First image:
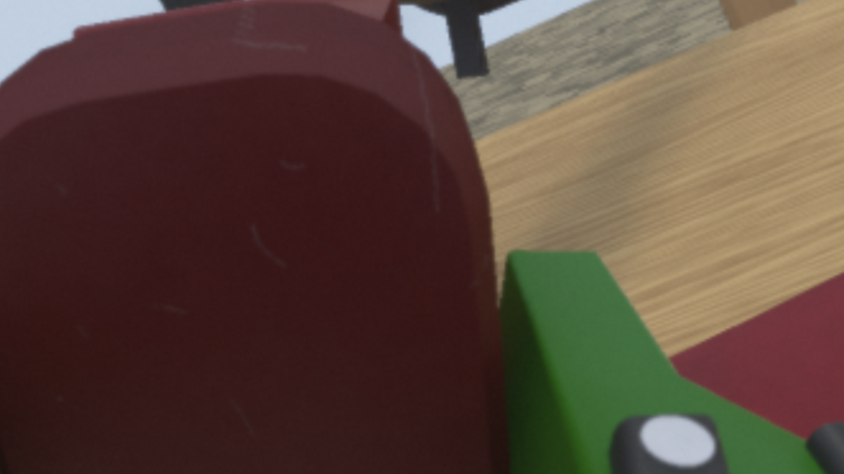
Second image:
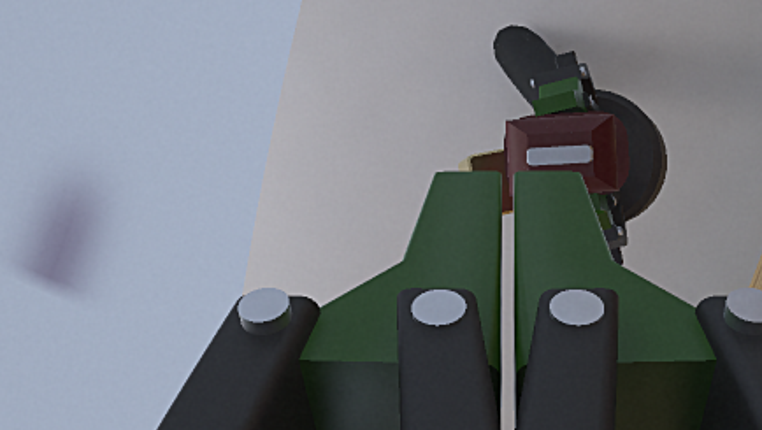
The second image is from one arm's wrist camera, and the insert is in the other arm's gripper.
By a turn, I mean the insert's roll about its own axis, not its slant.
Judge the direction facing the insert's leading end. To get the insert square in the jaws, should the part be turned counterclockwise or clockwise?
counterclockwise
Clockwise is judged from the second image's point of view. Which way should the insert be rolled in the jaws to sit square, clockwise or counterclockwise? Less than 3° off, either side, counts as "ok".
counterclockwise
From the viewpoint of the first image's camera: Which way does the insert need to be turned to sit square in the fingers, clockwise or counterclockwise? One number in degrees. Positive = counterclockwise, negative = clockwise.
-9.8
